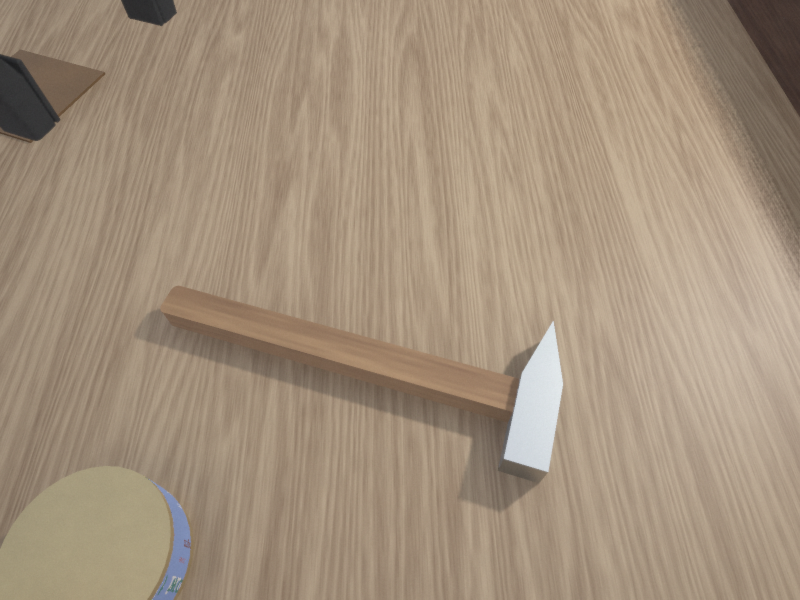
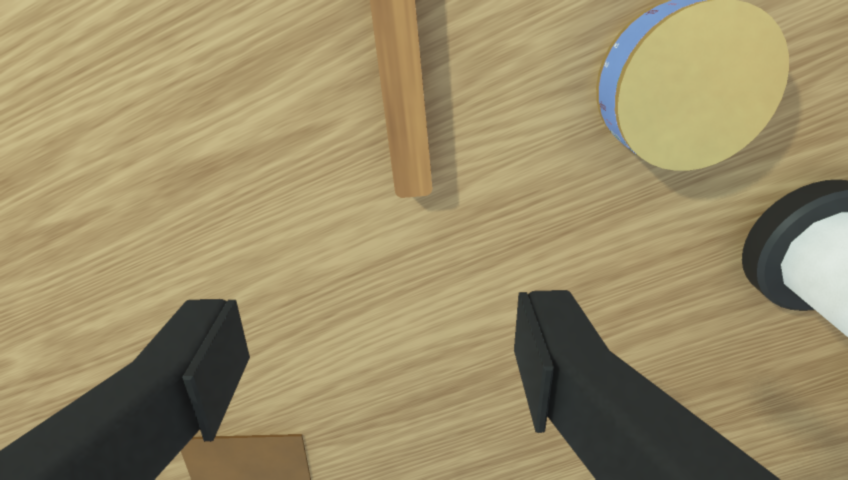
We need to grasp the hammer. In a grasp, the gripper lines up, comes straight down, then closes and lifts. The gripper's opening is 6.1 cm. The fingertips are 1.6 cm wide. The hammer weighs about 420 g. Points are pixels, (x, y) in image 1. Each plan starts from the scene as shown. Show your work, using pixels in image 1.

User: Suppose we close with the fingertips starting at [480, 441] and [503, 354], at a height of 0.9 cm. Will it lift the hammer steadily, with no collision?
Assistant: Way in: clear.
The fingers overlap it by 0.9 cm from their tips.
Width at the pads: 2.2 cm
Once gripped, the pads press on it head-on.
Weight: about 420 g
Center of mass: [503, 400], 0.8 cm horizontally from the middle of where it's gripped
The pads can hold that.
Answer: Yes.

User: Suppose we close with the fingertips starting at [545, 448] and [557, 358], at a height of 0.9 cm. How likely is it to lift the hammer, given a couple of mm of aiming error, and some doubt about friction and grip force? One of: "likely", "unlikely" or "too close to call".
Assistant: Way in: a finger hits the hammer at [553, 441].
Answer: unlikely

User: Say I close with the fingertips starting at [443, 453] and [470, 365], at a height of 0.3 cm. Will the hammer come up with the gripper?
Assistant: Way in: clear.
The fingers overlap it by 1.5 cm from their tips.
Width at the pads: 2.4 cm
Once gripped, the pads press on it about 5° from head-on.
Weight: about 420 g
Center of mass: [503, 400], 2.6 cm horizontally from the middle of where it's gripped
The pads can hold that.
Answer: Yes.

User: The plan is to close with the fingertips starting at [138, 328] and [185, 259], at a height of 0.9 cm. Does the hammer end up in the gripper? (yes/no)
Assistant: Way in: clear.
Between the pads: nothing. They close 0.2 cm to the side of it.
Answer: no

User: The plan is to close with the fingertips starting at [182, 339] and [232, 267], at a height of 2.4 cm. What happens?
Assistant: Way in: clear.
Between the pads: nothing. They close 0.5 cm short of it.
Answer: The fingers miss it, and close on air.
